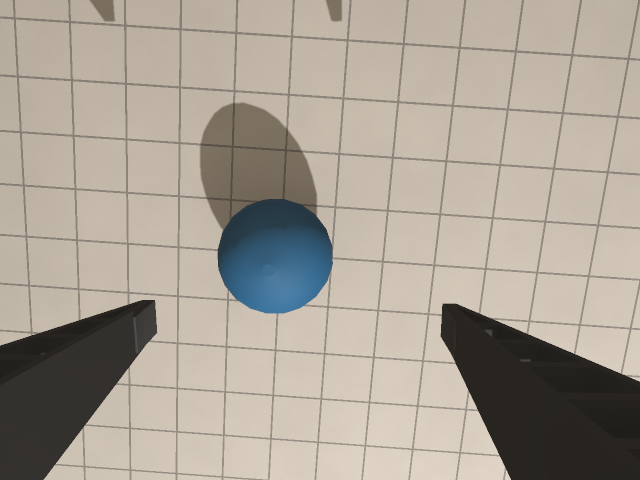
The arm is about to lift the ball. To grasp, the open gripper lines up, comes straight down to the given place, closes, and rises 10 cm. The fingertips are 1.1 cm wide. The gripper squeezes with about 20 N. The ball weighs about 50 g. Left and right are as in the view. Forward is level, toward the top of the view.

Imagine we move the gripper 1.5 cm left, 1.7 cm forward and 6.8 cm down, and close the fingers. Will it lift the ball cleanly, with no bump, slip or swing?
Yes.

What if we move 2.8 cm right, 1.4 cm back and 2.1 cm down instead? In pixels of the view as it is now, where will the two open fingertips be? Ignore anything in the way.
(253, 333) and (501, 336)

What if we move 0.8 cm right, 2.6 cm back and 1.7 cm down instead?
(199, 367) and (448, 371)

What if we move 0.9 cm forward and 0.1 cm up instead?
(153, 289) and (443, 292)

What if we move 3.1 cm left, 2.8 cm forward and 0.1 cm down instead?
(55, 229) and (345, 231)

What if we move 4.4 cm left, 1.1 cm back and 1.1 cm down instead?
(46, 332) and (305, 336)

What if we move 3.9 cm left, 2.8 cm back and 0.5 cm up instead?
(38, 401) and (319, 405)
